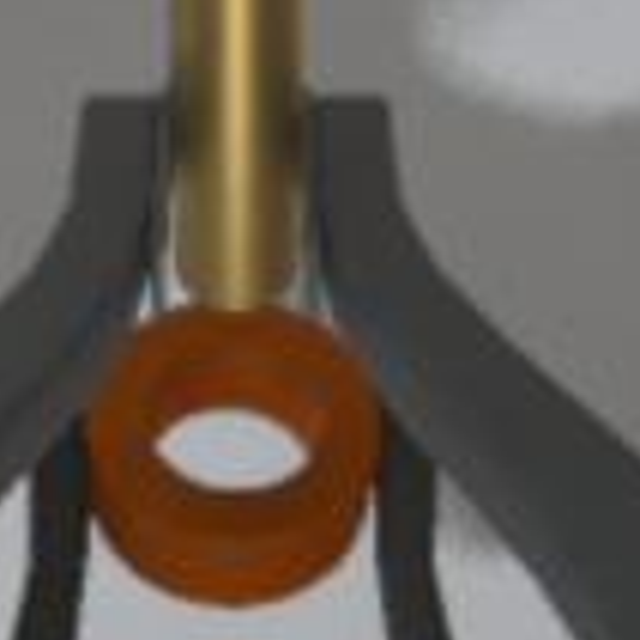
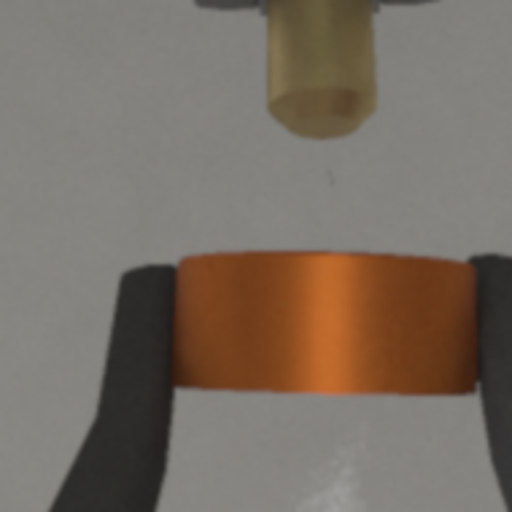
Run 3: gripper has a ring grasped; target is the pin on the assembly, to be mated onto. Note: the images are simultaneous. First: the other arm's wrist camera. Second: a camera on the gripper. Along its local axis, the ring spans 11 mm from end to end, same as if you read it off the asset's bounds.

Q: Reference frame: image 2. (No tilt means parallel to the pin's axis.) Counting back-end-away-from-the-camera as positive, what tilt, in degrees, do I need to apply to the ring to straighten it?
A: -10 degrees

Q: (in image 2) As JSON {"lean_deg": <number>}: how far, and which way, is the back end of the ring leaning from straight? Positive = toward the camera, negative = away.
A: {"lean_deg": -10}

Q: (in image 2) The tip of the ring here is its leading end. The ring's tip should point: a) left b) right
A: a

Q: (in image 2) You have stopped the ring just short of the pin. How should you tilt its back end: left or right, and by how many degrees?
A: Right, 3°

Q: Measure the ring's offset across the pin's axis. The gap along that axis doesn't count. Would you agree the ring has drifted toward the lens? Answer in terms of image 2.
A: Yes

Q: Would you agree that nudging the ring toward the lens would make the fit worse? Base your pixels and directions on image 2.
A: Yes
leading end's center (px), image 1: (234, 413)
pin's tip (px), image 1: (235, 285)
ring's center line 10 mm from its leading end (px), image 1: (229, 476)
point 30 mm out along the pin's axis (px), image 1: (235, 524)
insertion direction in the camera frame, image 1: [0.00, -0.81, -0.59]
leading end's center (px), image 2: (326, 263)
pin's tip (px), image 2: (323, 127)
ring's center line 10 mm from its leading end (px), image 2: (324, 380)
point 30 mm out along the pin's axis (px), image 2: (332, 460)
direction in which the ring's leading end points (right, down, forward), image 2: [0.02, -0.95, 0.31]
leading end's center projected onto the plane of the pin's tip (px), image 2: (322, 121)
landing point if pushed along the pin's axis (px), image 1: (234, 299)
